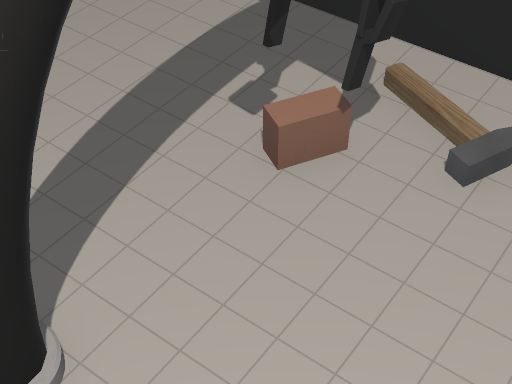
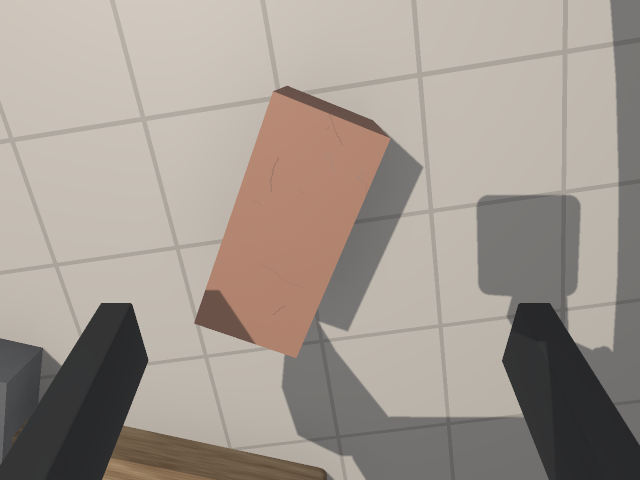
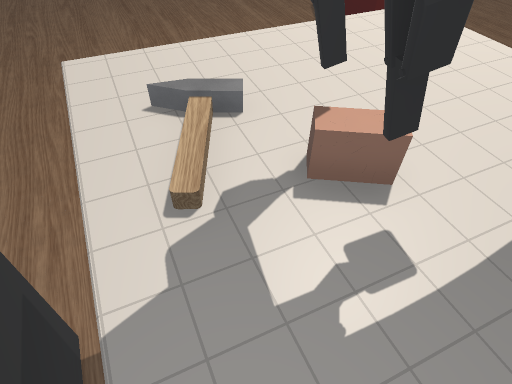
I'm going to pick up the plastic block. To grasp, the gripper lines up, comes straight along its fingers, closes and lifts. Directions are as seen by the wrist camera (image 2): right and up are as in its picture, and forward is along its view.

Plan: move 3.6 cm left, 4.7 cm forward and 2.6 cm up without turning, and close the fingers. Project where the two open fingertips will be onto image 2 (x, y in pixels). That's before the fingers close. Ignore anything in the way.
[90, 239] and [363, 238]

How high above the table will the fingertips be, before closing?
4.5 cm

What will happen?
It's held firmly, and lifts cleanly.
